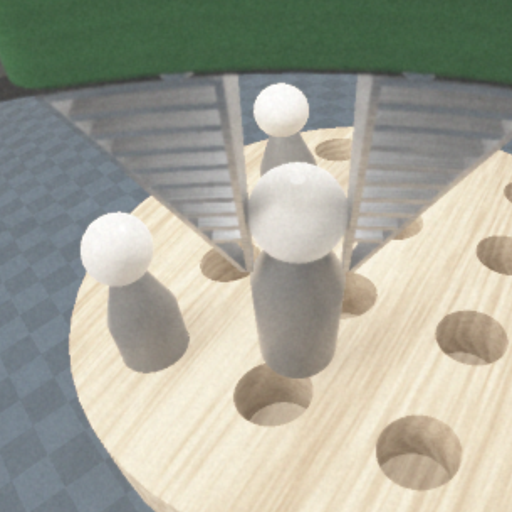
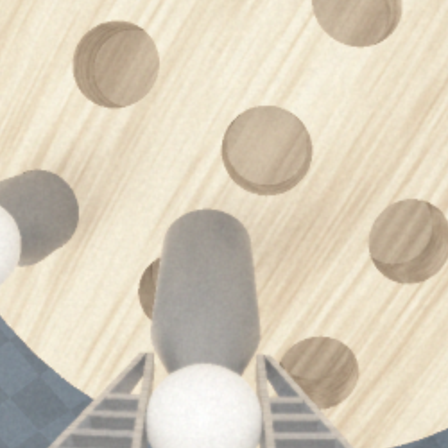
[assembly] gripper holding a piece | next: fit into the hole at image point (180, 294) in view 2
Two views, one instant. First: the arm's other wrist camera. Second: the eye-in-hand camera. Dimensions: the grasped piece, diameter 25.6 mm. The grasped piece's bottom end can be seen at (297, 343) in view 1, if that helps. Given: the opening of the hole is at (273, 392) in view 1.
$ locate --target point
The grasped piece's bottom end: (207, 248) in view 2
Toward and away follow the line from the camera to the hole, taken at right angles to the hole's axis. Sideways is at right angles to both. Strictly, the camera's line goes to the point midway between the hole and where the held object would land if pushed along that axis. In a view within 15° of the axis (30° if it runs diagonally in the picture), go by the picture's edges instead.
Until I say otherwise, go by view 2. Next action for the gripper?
Tilt the piece's tail end 11° left and 13° towards the camera, pivoting on its leading end. Move the piece 2 mm left and 18 mm away from the camera. Then slide it straight in.
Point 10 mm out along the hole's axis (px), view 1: (268, 373)
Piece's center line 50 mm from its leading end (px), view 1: (297, 255)
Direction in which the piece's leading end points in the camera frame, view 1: [0.00, 0.36, 0.93]
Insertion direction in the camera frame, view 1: [0.09, 0.61, 0.79]
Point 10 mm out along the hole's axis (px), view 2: (175, 305)
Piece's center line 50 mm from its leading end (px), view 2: (205, 364)
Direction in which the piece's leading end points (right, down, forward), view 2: [0.02, -0.56, 0.83]
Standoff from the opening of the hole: 5 mm
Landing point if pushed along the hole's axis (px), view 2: (208, 243)
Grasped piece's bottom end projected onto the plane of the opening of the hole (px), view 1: (299, 353)
